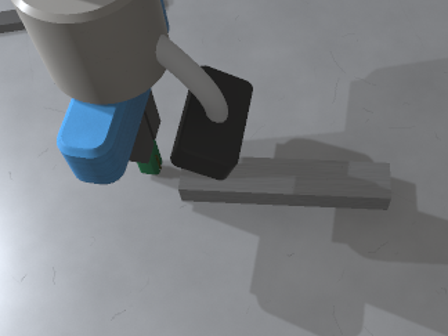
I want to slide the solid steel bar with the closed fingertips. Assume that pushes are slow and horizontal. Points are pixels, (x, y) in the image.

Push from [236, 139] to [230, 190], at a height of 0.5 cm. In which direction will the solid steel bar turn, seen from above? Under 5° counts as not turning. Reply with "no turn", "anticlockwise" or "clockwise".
anticlockwise
